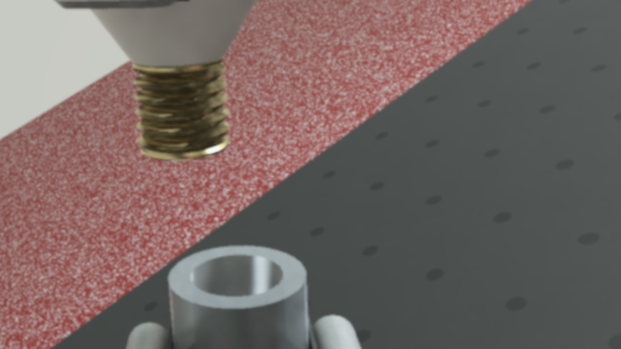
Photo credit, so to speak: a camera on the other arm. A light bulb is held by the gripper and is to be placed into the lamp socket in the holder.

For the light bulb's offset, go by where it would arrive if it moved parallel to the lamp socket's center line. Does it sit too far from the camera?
No.
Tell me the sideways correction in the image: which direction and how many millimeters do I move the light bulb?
Right, 6.8 mm
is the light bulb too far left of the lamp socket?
yes
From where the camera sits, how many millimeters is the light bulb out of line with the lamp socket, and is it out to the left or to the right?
6.8 mm, to the left
